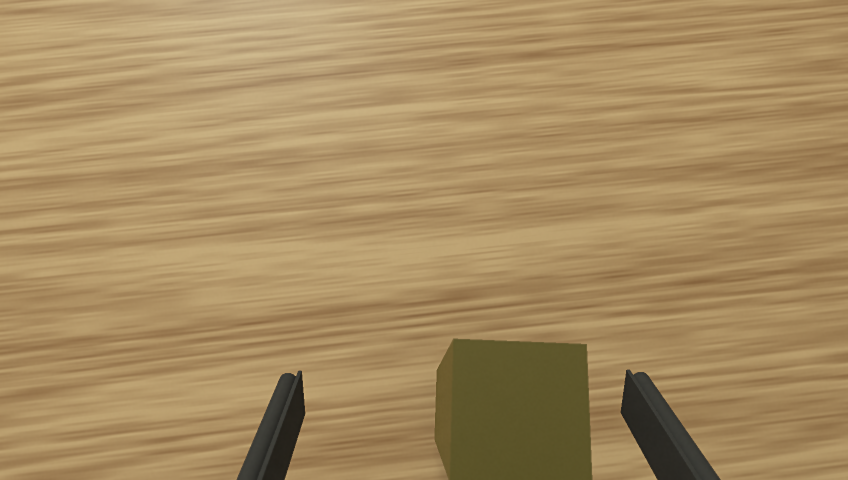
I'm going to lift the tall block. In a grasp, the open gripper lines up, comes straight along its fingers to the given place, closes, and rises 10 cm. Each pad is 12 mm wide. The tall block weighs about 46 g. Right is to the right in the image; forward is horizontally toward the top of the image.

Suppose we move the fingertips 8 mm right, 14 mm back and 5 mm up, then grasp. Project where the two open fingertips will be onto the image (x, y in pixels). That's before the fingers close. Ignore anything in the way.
(330, 459) and (671, 457)

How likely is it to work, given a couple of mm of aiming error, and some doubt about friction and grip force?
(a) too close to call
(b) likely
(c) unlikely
b
